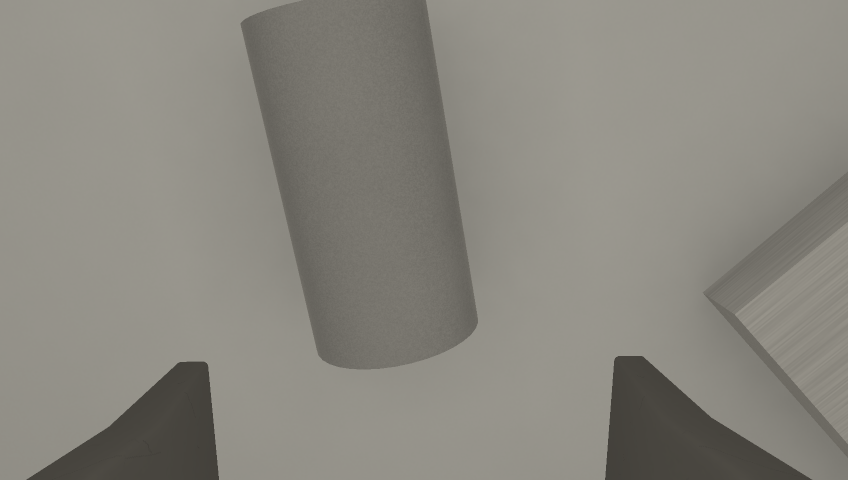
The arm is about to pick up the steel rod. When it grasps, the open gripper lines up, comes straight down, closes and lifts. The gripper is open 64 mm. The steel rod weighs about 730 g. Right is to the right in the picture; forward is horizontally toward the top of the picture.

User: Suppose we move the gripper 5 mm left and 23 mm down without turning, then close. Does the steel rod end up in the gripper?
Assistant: No.

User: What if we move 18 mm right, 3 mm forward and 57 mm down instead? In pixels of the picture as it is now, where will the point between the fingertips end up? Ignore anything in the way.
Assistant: [481, 295]

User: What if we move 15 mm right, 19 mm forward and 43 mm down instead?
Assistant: [476, 245]
